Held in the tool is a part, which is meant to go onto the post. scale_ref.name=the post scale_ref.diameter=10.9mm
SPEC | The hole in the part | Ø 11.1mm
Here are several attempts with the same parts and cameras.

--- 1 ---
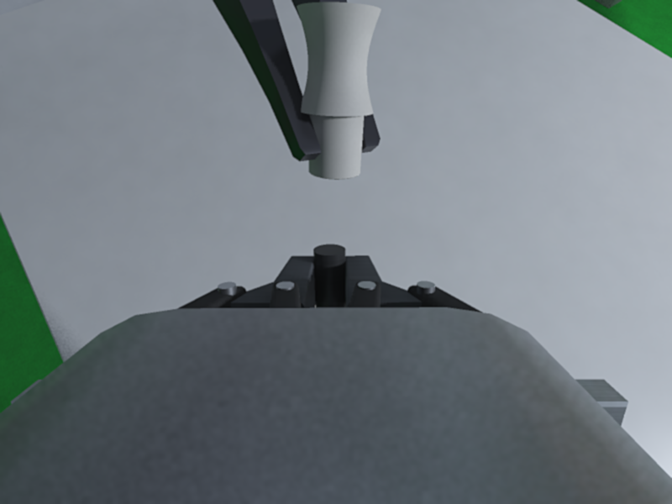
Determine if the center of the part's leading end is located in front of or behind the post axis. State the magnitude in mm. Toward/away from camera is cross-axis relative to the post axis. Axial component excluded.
2.5 mm in front
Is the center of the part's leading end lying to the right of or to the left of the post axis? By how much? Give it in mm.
1.9 mm right
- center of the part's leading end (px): [334, 172]

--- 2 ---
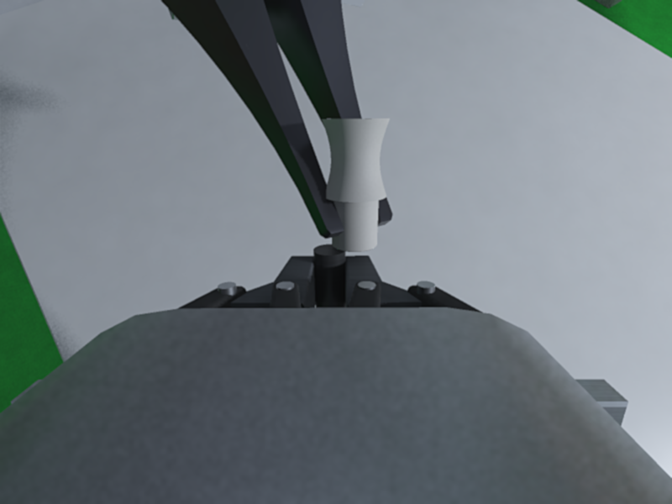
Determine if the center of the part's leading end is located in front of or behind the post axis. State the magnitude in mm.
4.5 mm behind
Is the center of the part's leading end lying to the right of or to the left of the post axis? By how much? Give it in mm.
8.5 mm right
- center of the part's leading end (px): [354, 244]

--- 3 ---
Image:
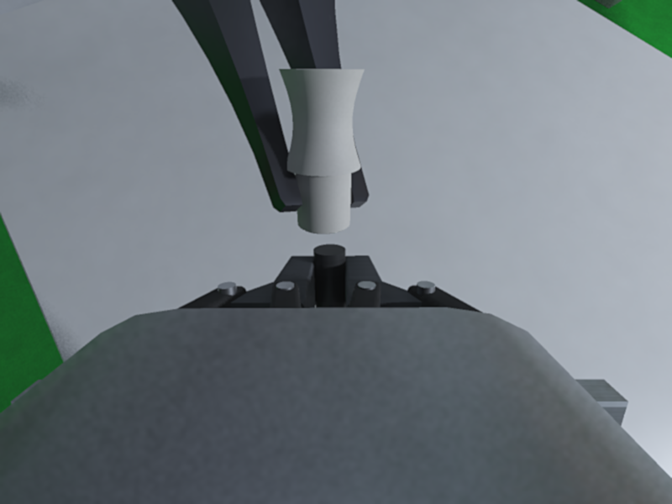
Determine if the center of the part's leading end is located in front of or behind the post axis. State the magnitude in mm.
9.4 mm in front
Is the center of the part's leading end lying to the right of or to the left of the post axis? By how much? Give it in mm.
1.6 mm left
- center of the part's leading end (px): [323, 223]

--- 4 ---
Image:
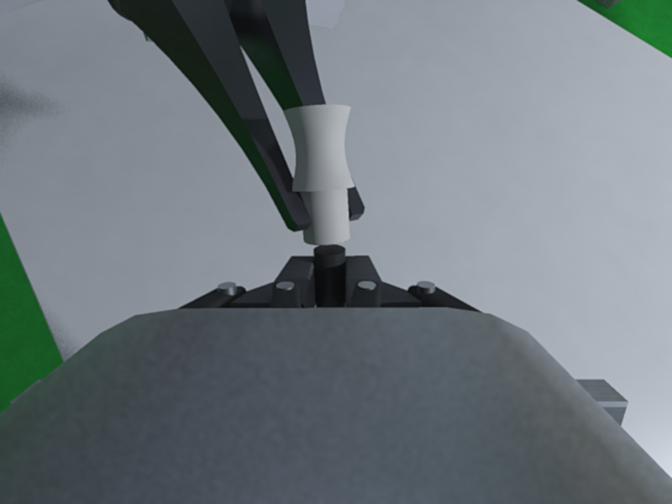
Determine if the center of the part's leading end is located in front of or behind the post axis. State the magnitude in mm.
1.3 mm behind
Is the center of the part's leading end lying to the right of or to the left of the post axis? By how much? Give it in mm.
0.9 mm left
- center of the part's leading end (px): [326, 239]

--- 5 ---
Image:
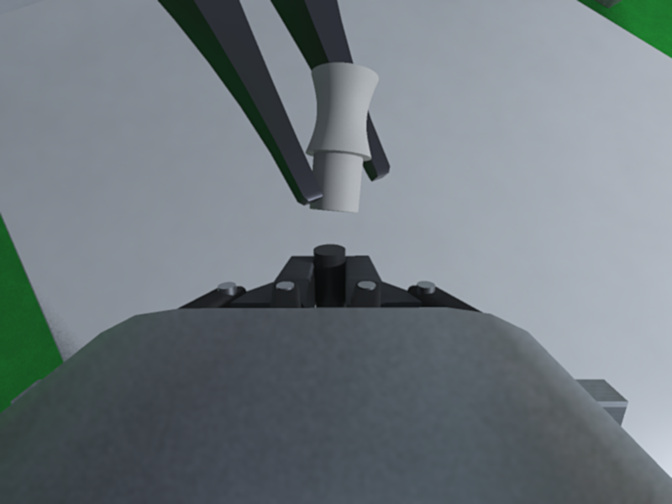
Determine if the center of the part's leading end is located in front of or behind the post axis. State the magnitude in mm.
1.1 mm in front
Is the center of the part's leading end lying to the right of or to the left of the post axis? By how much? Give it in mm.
1.6 mm right
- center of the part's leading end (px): [333, 211]

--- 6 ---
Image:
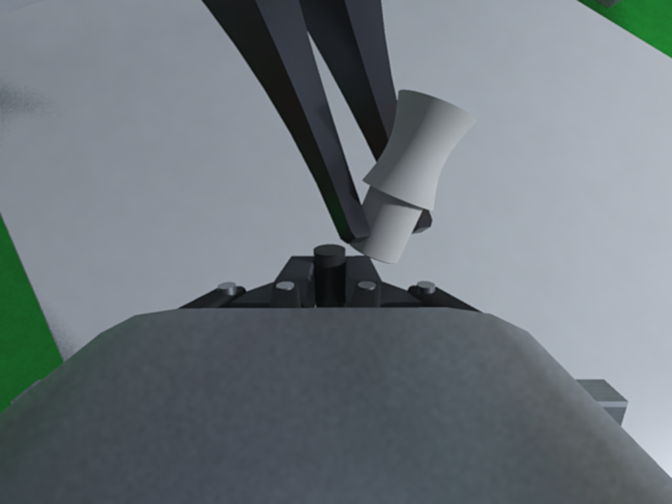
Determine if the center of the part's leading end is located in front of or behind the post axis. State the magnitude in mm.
16.5 mm in front
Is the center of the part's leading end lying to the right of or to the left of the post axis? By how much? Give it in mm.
13.1 mm right
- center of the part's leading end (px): [372, 251]

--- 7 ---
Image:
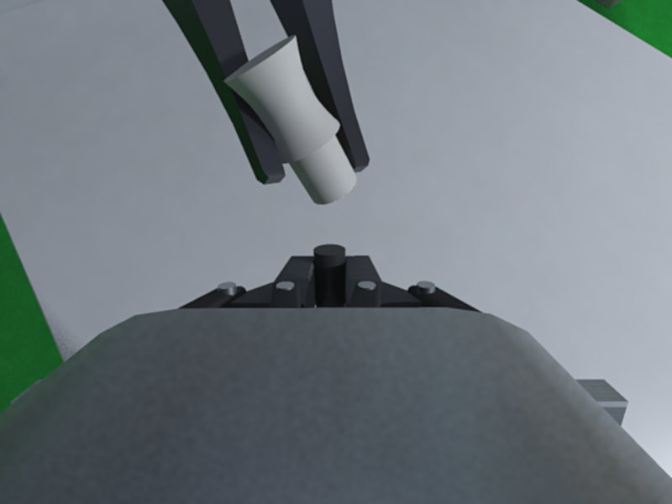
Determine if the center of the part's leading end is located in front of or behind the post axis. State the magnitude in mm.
0.6 mm in front
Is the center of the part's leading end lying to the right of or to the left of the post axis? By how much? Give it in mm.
1.9 mm right
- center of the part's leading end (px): [334, 188]

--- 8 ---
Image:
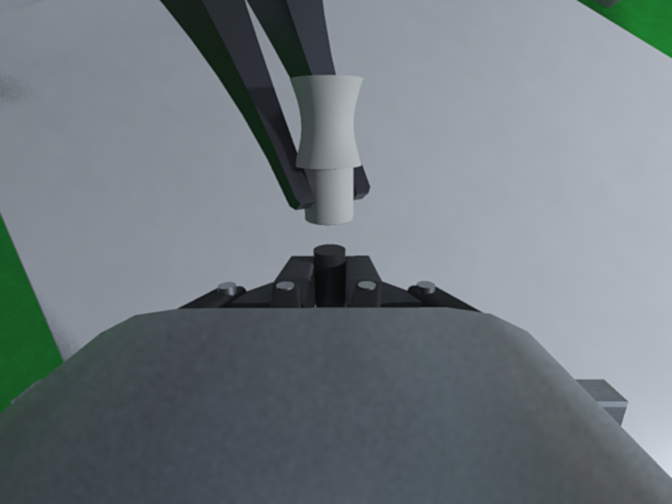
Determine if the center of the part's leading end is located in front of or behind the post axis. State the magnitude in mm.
0.0 mm
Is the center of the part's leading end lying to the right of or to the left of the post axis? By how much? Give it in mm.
0.0 mm
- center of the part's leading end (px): [328, 218]
